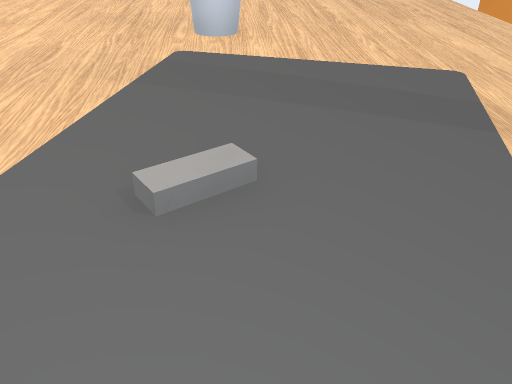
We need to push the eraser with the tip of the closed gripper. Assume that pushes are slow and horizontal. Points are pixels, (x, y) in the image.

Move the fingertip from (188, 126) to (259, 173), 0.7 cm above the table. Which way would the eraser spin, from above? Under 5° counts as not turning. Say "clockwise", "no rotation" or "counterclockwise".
clockwise
